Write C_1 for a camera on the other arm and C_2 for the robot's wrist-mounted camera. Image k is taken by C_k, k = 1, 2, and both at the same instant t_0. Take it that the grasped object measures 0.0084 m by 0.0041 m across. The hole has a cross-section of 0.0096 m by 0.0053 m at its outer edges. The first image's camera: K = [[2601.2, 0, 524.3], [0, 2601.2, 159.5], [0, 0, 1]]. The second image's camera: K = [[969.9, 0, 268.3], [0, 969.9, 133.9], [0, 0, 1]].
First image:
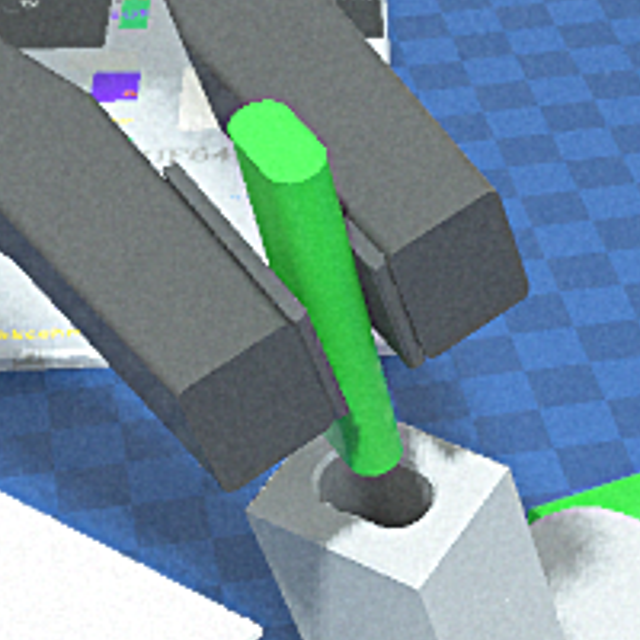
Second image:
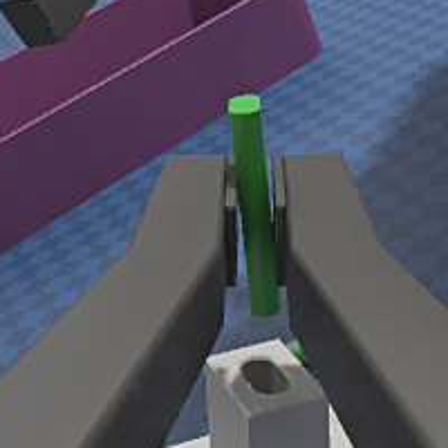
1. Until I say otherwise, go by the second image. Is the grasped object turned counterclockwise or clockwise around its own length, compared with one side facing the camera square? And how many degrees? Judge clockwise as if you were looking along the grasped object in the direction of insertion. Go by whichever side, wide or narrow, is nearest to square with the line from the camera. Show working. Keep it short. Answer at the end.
Across its tip, its midline runs from (251, 303) to (280, 301)
Square to the camera, that would run from (251, 304) to (280, 300)
So it's rolled about 2° clockwise
Final answer: clockwise, 2°

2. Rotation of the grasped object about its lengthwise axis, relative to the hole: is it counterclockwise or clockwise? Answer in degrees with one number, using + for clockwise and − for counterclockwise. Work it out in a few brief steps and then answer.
Across its tip, its midline runs from (251, 303) to (280, 301)
Matched to the hole, that would run from (252, 306) to (279, 298)
So it's rolled about 23° clockwise
Final answer: 23

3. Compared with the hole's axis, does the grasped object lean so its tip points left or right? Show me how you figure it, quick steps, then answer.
Tip at (265, 302)
20 mm back along its center line: (251, 168)
If it were straight, that would be at (261, 168)
The difference has a component of 9.7 px left
At about 7.5 px/mm, that's 9.7 / 7.5 = 1.3 mm
Its rear end leans asin(1.3 / 20) = 4° that way, so its tip points right
Final answer: right

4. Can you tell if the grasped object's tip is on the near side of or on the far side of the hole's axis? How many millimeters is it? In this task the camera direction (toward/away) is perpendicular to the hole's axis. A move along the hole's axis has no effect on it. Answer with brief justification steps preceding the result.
The second image: tip at (265, 302), hole at (264, 373)
The first image: tip at (358, 434), hole at (374, 485)
Let g be the gap along the axis, d the offset away from the second image's camera, and s the offset to the right in the second image
s ≈ 0.5 mm
In the second image it looks 9.6 mm out along the axis: 0.85 g + 0.53 d = 9.6
In the first image it looks 3.8 mm out along the axis: 0.64 g - 0.75 d - 0.2 s = 3.8
Solving: g = 9.5 mm, d = 2.9 mm
Final answer: far side, 2.9 mm

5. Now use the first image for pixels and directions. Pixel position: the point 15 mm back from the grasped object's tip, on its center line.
(318, 290)

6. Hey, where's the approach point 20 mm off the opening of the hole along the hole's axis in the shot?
(306, 311)

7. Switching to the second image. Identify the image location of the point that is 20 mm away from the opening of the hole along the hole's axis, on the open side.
(260, 243)

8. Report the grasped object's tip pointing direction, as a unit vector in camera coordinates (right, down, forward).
[0.09, 0.95, 0.30]

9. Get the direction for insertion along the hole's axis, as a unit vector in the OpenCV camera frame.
[0.03, 0.95, 0.31]

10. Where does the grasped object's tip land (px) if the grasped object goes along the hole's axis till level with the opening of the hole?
(267, 362)

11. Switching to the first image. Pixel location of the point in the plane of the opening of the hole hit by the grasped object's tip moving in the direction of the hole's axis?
(389, 513)

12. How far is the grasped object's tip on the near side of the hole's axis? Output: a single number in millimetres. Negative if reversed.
3.0

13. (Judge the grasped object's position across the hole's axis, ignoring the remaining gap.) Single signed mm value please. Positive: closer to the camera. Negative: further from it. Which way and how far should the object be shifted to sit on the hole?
-3.0

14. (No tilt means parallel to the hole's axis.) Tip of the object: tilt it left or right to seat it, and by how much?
Right by 4°

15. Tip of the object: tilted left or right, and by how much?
Left by 4°
